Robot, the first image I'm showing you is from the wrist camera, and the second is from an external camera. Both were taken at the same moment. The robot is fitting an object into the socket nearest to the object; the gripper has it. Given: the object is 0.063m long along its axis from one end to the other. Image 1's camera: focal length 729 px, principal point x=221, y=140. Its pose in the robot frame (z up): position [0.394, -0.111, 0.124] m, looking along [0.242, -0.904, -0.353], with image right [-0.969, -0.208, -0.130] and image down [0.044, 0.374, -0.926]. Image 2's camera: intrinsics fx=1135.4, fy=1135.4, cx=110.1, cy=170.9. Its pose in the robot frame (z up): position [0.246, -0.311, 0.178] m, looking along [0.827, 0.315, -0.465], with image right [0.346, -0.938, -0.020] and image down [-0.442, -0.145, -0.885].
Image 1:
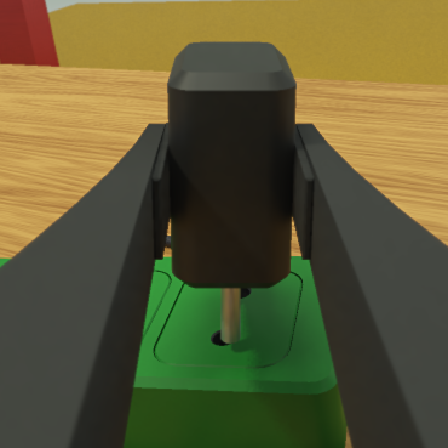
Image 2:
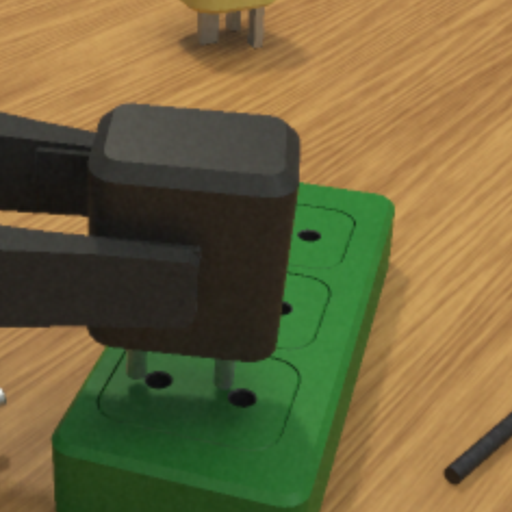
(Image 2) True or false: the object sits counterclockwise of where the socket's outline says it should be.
True.

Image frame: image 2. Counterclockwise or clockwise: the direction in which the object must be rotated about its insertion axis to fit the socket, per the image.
clockwise

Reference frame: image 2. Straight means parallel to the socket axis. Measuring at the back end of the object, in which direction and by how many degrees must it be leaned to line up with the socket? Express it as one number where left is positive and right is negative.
+3°

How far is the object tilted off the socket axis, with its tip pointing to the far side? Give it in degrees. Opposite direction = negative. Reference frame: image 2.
8

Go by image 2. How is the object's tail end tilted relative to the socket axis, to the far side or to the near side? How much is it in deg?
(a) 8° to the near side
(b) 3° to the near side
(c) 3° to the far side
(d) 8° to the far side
a

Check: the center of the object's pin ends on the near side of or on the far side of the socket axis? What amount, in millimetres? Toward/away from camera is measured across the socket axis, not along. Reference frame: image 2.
0.6 mm to the far side

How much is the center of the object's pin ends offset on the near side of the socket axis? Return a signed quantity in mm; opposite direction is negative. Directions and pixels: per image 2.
-0.6

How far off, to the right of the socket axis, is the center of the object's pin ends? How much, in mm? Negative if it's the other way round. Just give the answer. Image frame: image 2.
-4.5
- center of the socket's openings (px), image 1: x=231, y=313
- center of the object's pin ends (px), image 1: x=230, y=317
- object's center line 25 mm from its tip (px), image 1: x=230, y=221
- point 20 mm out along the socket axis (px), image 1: x=221, y=242
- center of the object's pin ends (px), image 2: x=179, y=378
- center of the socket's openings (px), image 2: x=199, y=388
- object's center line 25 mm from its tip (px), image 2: x=185, y=292
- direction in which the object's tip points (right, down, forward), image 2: [-0.02, 0.81, 0.58]
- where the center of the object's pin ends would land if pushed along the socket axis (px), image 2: x=179, y=386
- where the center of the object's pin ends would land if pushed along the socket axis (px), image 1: x=231, y=324

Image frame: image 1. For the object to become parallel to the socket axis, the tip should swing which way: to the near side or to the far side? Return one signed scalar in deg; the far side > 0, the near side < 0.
3

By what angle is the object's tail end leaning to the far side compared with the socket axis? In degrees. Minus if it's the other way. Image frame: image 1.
3
